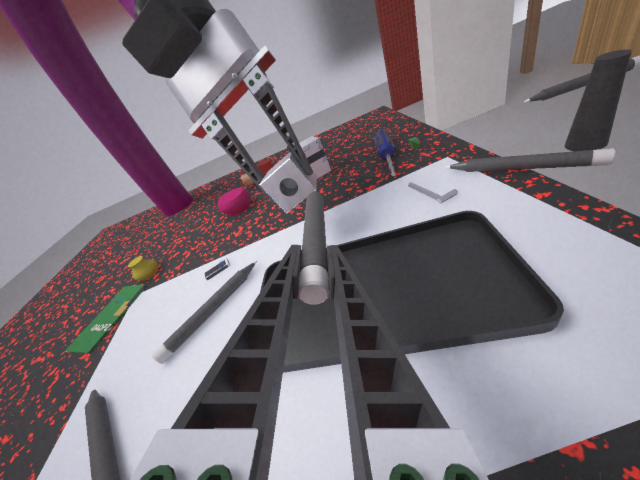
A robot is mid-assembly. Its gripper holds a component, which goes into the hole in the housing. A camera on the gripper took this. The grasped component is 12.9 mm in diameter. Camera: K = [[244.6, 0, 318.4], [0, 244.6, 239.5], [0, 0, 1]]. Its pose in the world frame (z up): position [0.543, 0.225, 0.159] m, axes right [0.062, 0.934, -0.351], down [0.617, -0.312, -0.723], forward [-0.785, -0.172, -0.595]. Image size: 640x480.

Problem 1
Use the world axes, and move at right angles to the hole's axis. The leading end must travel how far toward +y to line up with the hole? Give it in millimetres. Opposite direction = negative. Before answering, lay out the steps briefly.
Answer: Move to the right ≈ -22.4 mm, along [0.08, 0.85, -0.53]
Move away from the viewer ≈ 4.8 mm, along [0.13, -0.53, -0.84]
y: -22.4 × 0.85 + 4.8 × -0.53 = -21.6 mm
=> -21.6
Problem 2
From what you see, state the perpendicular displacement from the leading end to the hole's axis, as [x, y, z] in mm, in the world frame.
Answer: [-1.2, -21.5, 7.8]
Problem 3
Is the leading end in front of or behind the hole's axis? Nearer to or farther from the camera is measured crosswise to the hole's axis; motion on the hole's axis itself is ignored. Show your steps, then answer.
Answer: Leading end at [314, 190], hole at [288, 187]
Gap along the axis ≈ 9.8 mm
Pushed straight in, it lands at [315, 187]
Its miss has a component of 5.3 px toward the viewer
Scale that way ≈ 1.11 px/mm
Offset = 5.3 / 1.11 = 4.8 mm
=> in front
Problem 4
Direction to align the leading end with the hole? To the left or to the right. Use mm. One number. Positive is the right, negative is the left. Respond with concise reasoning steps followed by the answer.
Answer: Leading end at [314, 190], hole at [288, 187]
Gap along the axis ≈ 9.8 mm
Pushed straight in, it lands at [315, 187]
Its miss has a component of 25.9 px to the right
Scale that way ≈ 1.15 px/mm
Offset = 25.9 / 1.15 = 22.5 mm
=> -22.5
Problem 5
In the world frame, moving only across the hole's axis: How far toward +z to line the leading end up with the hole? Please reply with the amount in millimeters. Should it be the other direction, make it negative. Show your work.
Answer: Move to the right ≈ -22.4 mm, along [0.08, 0.85, -0.53]
Move away from the viewer ≈ 4.8 mm, along [0.13, -0.53, -0.84]
z: -22.4 × -0.53 + 4.8 × -0.84 = 7.8 mm
=> 7.8
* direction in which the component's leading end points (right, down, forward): [-0.01, -0.51, 0.86]
